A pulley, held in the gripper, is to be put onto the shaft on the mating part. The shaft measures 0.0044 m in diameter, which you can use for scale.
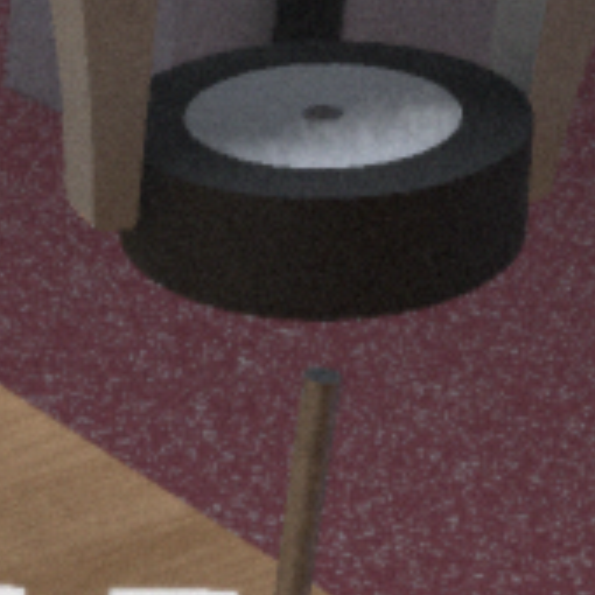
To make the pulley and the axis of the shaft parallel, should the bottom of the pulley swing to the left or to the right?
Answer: Left
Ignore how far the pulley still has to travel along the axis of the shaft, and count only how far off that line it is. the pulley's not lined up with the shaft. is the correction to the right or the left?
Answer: to the right
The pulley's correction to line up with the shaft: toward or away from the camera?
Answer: Toward
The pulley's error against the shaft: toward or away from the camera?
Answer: Away
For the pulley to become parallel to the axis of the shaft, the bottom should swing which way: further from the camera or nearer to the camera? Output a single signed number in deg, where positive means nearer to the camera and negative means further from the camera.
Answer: 4
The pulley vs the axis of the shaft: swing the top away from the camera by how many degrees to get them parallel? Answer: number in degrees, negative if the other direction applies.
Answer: 4
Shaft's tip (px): (323, 375)
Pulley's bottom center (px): (321, 232)
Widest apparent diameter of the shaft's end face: 38 px
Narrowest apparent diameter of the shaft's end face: 16 px
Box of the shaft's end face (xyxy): [304, 367, 342, 383]
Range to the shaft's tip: 26.0 cm
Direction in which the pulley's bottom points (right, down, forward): [0.05, 0.85, 0.53]
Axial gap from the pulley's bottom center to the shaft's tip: 15.7 mm
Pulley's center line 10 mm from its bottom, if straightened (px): (332, 148)
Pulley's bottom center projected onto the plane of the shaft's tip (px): (303, 357)
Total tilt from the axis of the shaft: 8 deg
